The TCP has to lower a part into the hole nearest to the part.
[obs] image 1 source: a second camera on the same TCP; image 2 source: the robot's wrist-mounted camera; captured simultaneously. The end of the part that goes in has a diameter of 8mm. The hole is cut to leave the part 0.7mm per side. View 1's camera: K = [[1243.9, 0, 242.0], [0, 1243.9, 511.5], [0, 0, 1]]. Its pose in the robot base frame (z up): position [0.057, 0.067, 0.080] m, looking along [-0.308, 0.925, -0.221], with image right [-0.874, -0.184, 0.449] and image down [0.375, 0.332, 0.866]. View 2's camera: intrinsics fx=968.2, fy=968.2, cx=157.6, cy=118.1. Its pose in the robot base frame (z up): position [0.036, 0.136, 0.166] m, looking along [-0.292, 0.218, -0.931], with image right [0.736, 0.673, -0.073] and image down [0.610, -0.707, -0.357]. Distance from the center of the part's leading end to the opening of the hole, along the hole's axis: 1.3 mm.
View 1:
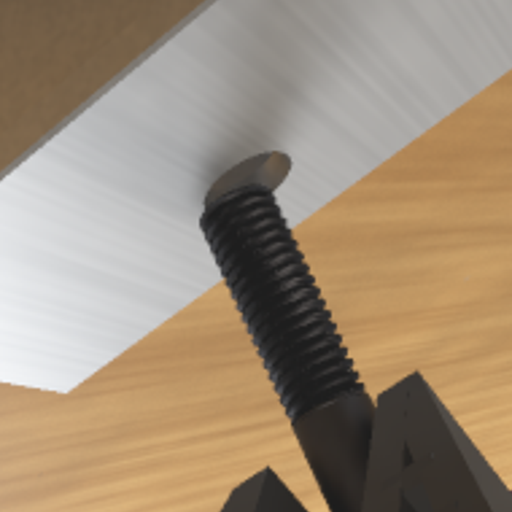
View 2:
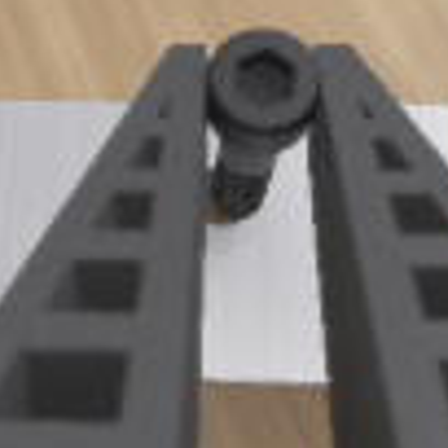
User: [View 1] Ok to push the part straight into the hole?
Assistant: No. Tilt the part's rear end 4° right, pivoting on its tip. Move the part 2.1 mm right. Then push it straight in.

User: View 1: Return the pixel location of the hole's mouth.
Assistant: (248, 184)

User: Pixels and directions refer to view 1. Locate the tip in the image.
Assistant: (235, 207)

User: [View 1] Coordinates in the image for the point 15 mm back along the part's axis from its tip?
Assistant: (298, 343)

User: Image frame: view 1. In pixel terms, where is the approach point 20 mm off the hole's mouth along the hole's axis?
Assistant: (345, 359)

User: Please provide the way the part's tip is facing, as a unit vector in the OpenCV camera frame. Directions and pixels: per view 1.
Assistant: [-0.40, -0.89, 0.21]

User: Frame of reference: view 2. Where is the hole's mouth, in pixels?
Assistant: (223, 195)

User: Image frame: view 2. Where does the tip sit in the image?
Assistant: (237, 195)

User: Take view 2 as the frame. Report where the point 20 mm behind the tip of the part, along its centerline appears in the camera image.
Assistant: (247, 153)

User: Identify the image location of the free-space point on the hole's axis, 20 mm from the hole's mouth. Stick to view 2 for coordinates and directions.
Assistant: (221, 152)

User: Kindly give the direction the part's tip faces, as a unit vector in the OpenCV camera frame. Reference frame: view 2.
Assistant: [0.01, 0.35, 0.94]

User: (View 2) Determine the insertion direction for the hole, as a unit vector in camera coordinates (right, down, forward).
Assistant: [0.07, 0.36, 0.93]

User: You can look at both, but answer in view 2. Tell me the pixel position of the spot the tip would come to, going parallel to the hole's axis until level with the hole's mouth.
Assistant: (237, 198)

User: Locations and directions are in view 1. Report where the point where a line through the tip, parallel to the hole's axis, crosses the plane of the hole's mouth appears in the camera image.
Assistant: (229, 196)
